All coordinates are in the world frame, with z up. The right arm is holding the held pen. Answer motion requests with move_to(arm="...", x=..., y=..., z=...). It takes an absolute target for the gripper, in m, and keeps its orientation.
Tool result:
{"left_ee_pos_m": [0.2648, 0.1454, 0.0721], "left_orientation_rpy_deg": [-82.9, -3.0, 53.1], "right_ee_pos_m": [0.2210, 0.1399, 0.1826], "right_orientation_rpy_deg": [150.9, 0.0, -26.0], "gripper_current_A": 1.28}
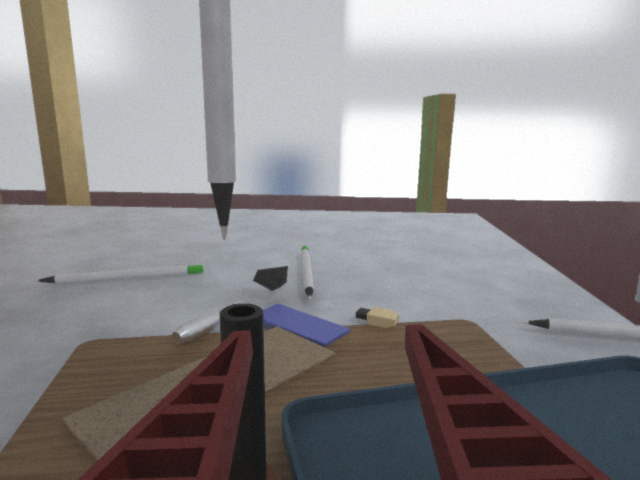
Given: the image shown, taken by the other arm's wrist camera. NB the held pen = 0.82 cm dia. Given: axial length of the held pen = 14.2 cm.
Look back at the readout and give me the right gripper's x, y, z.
[0.2210, 0.1399, 0.1826]

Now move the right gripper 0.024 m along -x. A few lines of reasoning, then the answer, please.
Now at [0.2210, 0.1399, 0.1826]
Move by [-0.0240, 0.0000, 0.0000]
x: 0.2210 - 0.0240 = 0.1970
y: 0.1399 + 0.0000 = 0.1399
z: 0.1826 + 0.0000 = 0.1826
Answer: move_to(arm="right", x=0.1970, y=0.1399, z=0.1826)

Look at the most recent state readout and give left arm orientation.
[-82.9, -3.0, 53.1]

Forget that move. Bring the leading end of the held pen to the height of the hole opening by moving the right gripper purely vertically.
move_to(arm="right", x=0.2210, y=0.1399, z=0.1553)
